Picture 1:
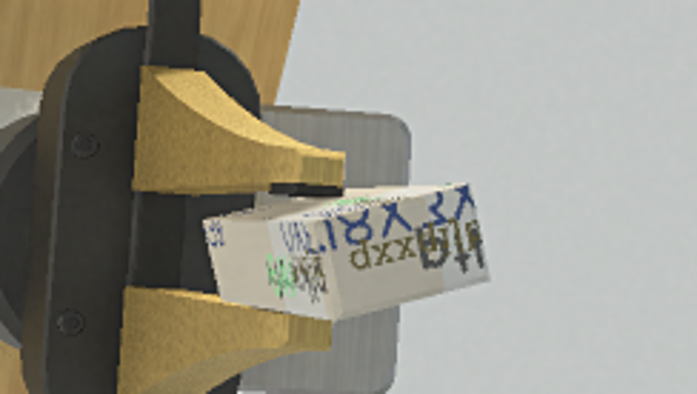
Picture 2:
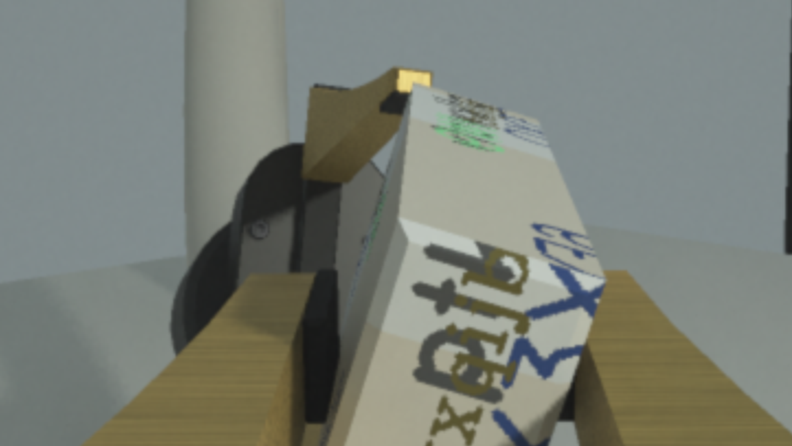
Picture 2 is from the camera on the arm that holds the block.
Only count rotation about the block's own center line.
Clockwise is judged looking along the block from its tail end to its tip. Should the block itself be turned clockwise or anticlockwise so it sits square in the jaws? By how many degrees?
18 deg anticlockwise
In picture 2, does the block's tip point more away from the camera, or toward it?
Away
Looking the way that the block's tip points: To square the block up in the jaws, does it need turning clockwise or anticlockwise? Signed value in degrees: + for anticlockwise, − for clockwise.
18
